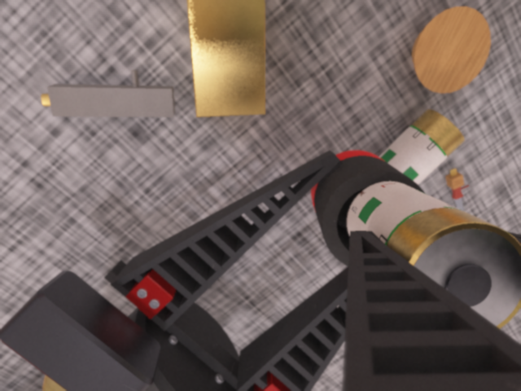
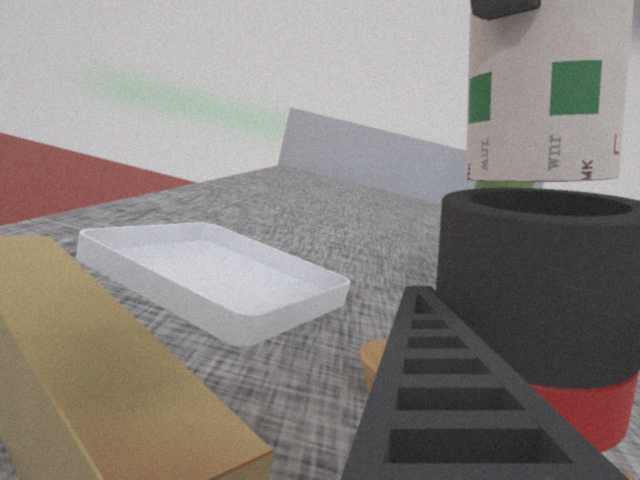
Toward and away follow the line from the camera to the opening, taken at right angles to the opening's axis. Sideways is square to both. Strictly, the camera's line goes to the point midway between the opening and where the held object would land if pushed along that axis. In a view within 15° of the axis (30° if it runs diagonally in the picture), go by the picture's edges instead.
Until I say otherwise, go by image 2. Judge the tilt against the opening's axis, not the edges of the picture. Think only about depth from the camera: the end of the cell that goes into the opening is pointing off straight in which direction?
Toward the camera
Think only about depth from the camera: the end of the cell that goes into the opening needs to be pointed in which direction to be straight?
Away from the camera
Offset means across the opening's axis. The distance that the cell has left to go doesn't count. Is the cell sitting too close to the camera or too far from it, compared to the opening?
Too far
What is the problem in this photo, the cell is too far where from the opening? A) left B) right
A
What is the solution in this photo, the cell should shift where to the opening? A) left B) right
B
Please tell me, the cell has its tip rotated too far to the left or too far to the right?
Too far to the right.
